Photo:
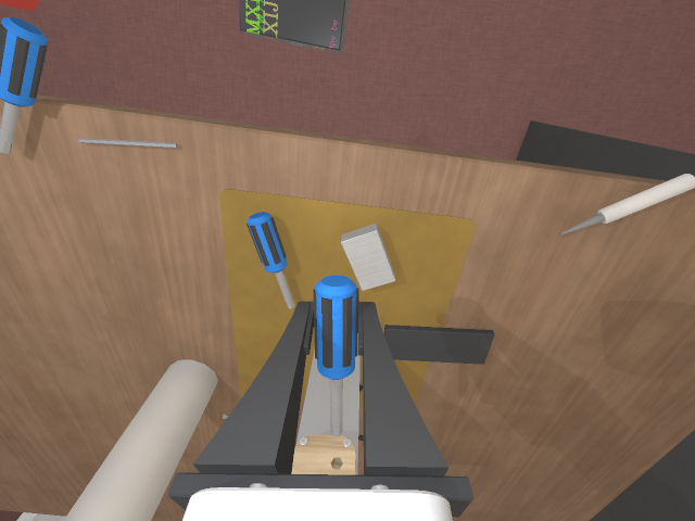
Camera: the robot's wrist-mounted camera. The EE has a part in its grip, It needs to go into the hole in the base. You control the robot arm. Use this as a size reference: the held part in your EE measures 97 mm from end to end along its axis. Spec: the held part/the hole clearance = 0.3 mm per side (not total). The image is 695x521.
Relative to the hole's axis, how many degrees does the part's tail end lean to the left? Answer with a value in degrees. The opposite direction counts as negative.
-1.3
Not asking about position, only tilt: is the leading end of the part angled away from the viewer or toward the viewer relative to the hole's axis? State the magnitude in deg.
Toward, 10.2°
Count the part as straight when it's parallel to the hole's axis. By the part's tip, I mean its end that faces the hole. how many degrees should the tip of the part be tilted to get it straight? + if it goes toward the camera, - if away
-10.2°
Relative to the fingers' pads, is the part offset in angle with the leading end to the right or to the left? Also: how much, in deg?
Left, 0.7°
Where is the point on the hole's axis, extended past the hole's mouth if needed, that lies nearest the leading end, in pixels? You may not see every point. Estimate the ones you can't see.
(335, 439)
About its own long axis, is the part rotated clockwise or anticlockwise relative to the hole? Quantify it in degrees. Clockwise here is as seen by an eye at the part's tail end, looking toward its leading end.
Anticlockwise, 1.3°
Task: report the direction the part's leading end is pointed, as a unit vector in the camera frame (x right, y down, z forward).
[-0.02, 0.94, 0.34]
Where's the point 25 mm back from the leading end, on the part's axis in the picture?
(336, 399)
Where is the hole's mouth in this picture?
(336, 463)
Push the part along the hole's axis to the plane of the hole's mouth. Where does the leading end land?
(337, 456)
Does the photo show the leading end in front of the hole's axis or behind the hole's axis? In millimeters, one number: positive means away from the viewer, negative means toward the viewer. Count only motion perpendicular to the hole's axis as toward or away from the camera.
4
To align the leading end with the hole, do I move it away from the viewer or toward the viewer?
Toward
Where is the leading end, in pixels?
(336, 432)
